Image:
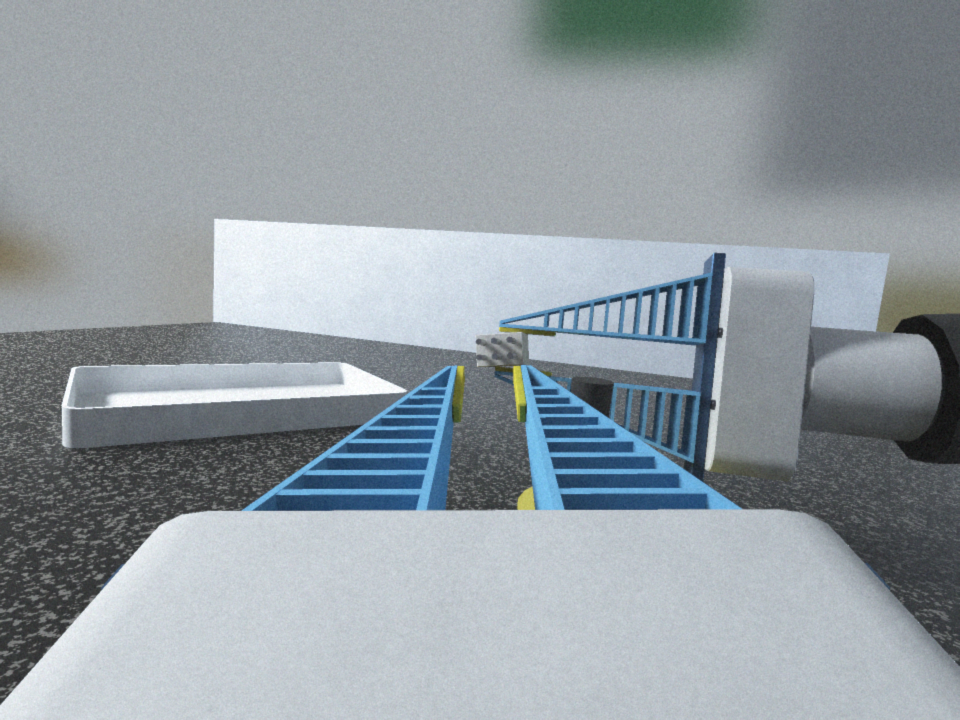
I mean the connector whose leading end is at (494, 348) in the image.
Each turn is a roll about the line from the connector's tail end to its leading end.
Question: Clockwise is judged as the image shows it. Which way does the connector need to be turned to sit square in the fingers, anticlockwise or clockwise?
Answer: Clockwise
